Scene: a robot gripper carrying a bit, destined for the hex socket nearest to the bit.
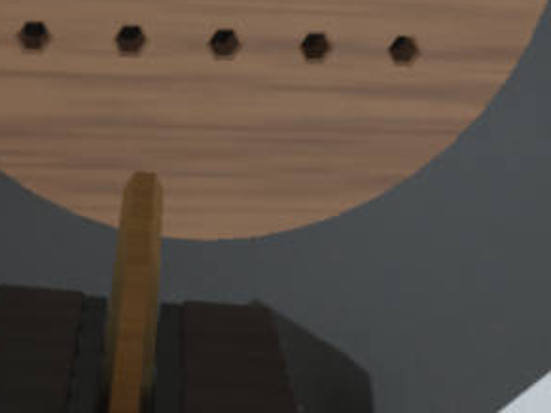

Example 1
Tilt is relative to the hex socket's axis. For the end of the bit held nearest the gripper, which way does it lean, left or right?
left
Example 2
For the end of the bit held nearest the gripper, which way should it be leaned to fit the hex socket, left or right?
right
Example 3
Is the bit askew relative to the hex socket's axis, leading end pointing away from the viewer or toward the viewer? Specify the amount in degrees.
away, 1 deg
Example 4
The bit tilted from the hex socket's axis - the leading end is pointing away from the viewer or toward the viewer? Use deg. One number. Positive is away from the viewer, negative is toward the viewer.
1
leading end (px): (143, 187)
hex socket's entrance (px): (130, 40)
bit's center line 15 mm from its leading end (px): (134, 297)
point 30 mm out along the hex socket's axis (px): (142, 165)
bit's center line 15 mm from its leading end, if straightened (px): (154, 297)
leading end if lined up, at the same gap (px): (144, 187)
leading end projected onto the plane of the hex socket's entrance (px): (129, 40)
